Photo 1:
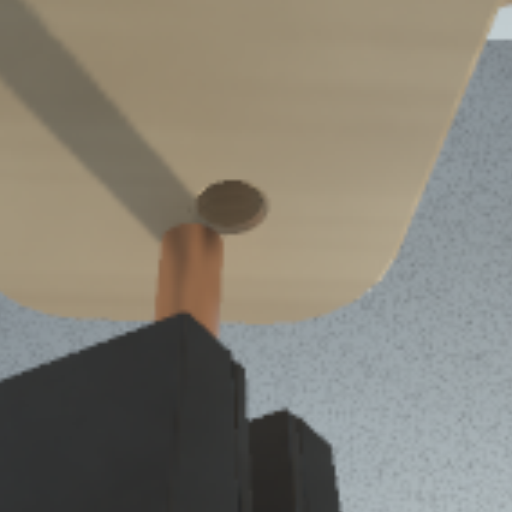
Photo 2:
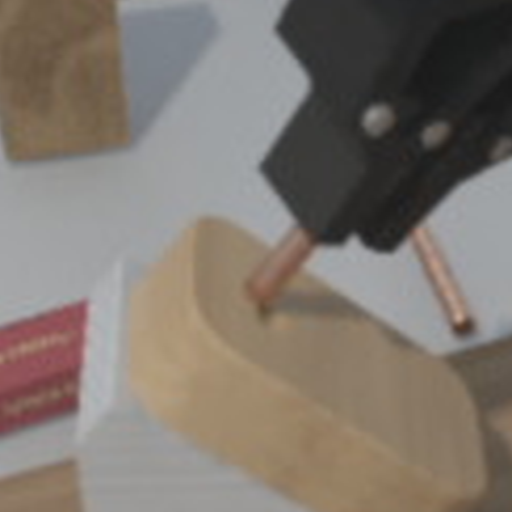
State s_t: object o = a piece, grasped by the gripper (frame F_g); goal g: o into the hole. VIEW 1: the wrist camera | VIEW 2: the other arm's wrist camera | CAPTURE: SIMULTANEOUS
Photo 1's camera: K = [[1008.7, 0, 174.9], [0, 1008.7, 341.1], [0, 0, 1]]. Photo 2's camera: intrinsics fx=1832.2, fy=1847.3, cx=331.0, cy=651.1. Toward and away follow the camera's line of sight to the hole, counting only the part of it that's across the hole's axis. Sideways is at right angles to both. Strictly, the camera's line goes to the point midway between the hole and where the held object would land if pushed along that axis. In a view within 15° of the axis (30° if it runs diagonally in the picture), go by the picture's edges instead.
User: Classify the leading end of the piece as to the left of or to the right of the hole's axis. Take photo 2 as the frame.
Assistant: Left
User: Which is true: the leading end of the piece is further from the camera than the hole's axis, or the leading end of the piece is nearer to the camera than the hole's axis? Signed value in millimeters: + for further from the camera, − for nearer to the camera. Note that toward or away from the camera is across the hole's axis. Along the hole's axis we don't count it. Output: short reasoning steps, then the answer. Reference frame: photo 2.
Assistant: Photo 2: tip at (254, 296), hole at (272, 320)
Photo 1: tip at (192, 241), hole at (229, 208)
Let g be the gap along the axis, d the offset away from photo 2's camera, and s the offset to the right in photo 2
s ≈ -4.8 mm
In photo 2 it looks 0.8 mm out along the axis: 0.89 g + 0.45 d = 0.8
In photo 1 it looks -3.6 mm across the axis (right is positive): -0.82 d + 0.57 s = -3.6
Solving: g = 0.4 mm, d = 1.1 mm
Final answer: 1.1
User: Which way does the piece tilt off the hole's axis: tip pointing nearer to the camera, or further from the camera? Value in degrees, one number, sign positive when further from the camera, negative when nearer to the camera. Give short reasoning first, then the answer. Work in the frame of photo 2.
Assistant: If it were straight, the piece would be seen about 63° from end-on
It's seen about 69° from end-on
Its rear end leans 69 - 63 = 6° further from the camera, so its tip points nearer to the camera
Final answer: -6
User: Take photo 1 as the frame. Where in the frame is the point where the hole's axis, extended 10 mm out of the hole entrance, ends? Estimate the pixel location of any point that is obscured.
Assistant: (238, 297)
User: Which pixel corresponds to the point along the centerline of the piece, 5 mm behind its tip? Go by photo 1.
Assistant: (189, 283)
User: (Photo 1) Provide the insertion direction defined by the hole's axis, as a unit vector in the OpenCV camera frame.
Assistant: [-0.04, -0.81, 0.58]
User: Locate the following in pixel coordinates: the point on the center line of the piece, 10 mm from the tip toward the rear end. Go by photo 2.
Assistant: (290, 254)
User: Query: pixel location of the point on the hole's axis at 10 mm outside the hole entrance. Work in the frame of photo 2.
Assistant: (308, 280)
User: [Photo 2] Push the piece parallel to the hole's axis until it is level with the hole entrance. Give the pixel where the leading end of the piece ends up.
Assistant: (253, 298)
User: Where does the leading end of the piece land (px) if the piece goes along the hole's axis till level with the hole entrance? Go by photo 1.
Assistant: (192, 238)
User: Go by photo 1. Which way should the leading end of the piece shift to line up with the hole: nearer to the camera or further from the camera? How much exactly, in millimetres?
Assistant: 3.5 mm nearer
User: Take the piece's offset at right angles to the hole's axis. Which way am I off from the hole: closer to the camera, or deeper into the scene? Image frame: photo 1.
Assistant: Deeper into the scene.
